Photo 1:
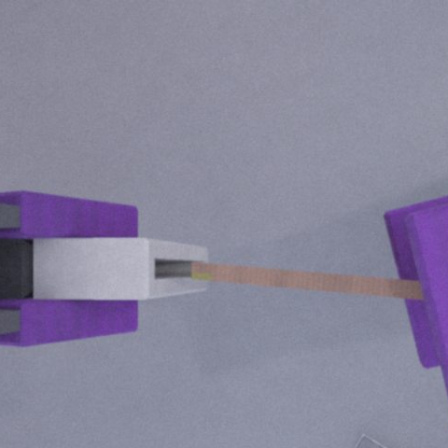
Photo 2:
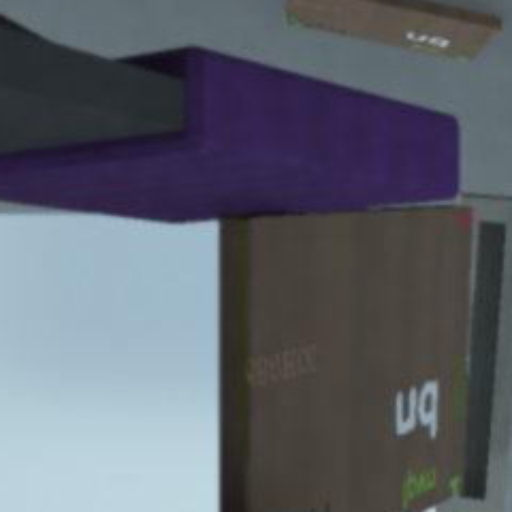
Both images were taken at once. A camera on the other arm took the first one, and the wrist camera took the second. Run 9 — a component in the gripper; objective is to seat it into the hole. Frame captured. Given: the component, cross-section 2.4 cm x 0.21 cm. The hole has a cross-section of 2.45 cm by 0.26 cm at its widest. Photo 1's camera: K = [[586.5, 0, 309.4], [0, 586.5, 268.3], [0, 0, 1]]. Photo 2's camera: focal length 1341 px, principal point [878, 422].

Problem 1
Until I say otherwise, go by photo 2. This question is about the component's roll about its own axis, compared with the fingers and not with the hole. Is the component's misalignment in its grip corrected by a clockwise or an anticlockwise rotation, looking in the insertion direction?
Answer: Anticlockwise
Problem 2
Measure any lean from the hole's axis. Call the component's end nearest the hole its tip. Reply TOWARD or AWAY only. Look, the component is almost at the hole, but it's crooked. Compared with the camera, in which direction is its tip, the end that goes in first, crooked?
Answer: AWAY
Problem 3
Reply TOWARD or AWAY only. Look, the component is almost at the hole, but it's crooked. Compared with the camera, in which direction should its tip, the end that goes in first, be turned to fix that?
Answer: TOWARD
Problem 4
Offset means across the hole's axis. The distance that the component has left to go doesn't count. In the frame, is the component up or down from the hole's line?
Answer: It's up from the line in the frame.
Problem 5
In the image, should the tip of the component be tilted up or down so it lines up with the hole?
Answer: down
